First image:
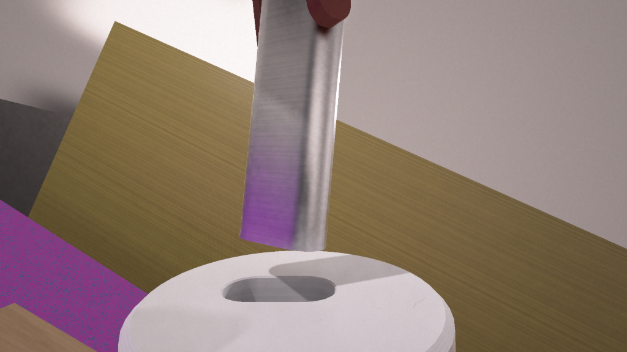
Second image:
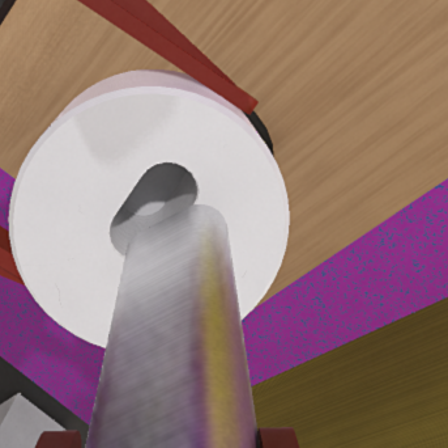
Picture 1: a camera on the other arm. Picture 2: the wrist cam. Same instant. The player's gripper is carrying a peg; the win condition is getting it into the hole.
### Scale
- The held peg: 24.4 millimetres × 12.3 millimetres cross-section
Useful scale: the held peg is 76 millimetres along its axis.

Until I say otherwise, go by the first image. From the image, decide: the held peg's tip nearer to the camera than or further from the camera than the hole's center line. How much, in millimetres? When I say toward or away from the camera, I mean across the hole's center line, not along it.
Further, 6.2 mm

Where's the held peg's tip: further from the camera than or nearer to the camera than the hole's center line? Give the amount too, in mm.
Further, 6.2 mm

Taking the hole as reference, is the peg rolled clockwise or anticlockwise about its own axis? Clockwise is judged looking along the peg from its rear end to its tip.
Clockwise

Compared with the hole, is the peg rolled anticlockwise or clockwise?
Clockwise

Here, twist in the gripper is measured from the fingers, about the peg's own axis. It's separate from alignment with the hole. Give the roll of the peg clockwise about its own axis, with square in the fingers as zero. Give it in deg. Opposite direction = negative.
-28

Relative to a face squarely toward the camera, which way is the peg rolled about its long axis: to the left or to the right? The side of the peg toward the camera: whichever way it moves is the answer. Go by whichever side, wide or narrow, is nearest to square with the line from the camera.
Left

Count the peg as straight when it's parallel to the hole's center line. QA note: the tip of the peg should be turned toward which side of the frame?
Right
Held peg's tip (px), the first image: (281,241)
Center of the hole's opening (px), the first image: (279,287)
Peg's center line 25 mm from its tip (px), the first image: (289,147)
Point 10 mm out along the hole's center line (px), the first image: (279,245)
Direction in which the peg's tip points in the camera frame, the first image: [-0.08, 1.00, -0.04]
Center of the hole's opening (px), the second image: (153,212)
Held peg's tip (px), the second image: (176,242)
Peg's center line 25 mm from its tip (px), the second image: (173,313)
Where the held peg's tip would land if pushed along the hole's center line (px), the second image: (175,224)
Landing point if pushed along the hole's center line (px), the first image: (281,277)

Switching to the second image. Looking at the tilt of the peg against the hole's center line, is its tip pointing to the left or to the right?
Right

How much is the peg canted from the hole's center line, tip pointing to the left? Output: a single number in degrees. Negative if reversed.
-3
